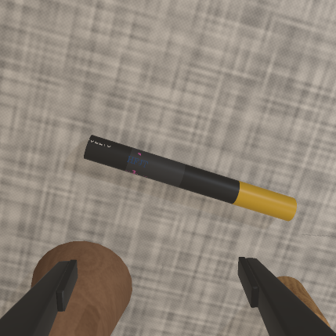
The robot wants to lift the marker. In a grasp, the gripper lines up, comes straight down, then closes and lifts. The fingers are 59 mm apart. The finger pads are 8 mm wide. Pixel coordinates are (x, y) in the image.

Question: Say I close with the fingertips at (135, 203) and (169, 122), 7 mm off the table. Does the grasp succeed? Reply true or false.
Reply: true
